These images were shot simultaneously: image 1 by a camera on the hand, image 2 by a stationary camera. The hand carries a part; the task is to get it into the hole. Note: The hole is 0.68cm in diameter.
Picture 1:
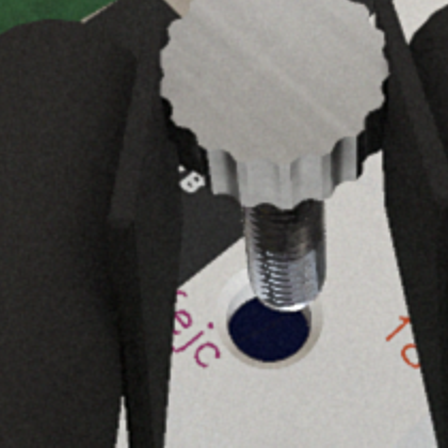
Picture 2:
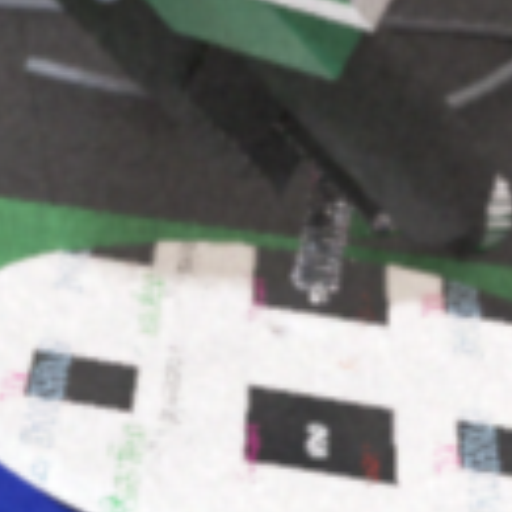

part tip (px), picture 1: x=287, y=275
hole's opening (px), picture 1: x=269, y=315
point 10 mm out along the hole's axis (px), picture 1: x=270, y=258
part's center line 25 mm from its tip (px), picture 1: x=274, y=80
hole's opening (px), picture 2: x=297, y=329
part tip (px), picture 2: x=314, y=284
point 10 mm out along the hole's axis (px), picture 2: x=311, y=260
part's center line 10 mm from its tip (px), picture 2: x=328, y=212
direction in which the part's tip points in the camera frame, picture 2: [-0.10, 0.94, 0.33]
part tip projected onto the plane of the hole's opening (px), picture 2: x=305, y=333
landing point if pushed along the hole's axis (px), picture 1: x=285, y=314

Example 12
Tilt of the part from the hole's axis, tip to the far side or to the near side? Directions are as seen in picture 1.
near side

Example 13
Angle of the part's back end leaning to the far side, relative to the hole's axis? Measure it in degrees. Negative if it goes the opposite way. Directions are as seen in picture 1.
3

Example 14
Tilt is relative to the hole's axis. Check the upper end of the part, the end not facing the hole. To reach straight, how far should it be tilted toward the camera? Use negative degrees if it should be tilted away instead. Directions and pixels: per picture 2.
4°

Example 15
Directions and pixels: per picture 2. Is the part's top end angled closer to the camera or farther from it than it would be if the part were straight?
It's angled farther from the camera.
